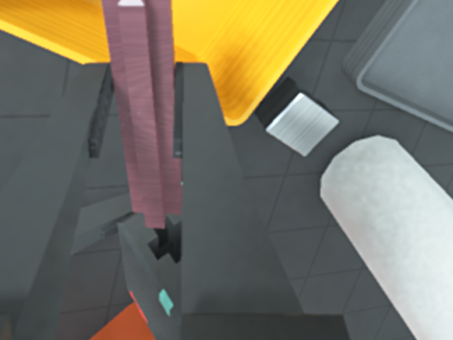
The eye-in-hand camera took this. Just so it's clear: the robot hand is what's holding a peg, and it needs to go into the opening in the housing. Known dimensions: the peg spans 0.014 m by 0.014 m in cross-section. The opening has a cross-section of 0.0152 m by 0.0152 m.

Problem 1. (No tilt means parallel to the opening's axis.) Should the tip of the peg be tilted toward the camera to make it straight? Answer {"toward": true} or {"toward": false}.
{"toward": false}
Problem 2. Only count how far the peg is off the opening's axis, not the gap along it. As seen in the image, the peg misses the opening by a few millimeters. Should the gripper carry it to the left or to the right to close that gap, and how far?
To the right, 4 mm
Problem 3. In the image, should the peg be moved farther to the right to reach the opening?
Yes
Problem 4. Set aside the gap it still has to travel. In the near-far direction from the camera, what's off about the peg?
It's too near the camera.
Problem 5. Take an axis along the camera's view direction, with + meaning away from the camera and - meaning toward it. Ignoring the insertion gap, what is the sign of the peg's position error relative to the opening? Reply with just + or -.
-
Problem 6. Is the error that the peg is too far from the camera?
No
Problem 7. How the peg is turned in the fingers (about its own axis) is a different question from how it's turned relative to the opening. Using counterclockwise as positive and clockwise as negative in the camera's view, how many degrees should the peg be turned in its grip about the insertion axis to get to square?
+4°
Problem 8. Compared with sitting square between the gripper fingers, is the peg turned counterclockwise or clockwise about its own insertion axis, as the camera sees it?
Clockwise
